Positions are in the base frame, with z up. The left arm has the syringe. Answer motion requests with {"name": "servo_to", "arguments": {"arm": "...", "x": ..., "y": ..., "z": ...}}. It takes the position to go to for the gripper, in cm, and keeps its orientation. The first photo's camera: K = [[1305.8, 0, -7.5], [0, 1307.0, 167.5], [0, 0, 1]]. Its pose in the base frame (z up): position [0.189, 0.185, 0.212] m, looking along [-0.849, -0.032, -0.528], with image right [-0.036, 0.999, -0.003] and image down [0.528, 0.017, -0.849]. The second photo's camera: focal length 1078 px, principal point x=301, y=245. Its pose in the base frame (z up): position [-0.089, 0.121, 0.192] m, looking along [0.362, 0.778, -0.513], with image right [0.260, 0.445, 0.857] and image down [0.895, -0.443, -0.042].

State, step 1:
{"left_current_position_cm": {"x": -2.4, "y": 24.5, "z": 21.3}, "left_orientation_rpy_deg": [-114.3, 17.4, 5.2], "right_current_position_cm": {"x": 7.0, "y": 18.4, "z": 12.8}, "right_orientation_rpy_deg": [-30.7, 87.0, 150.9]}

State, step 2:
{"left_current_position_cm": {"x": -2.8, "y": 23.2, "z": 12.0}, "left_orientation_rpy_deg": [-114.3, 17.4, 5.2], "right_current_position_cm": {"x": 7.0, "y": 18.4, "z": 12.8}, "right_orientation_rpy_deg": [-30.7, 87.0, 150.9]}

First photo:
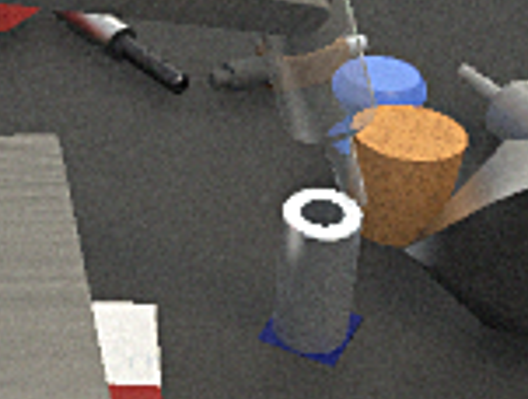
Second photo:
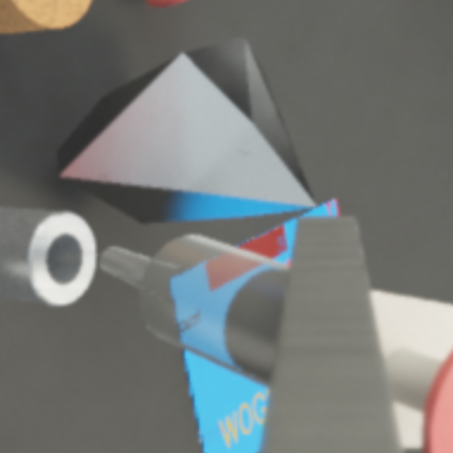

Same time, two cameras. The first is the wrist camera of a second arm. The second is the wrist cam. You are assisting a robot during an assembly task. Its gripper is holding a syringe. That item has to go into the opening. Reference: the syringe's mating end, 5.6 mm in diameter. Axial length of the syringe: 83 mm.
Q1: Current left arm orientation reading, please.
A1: [-114.3, 17.4, 5.2]
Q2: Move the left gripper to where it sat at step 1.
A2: {"name": "servo_to", "arguments": {"arm": "left", "x": -2.4, "y": 24.5, "z": 21.3}}
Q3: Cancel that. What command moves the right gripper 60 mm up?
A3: {"name": "servo_to", "arguments": {"arm": "right", "x": 7.0, "y": 18.4, "z": 18.8}}
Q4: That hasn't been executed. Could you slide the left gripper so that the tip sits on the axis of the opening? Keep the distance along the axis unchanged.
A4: {"name": "servo_to", "arguments": {"arm": "left", "x": -3.0, "y": 22.6, "z": 12.0}}
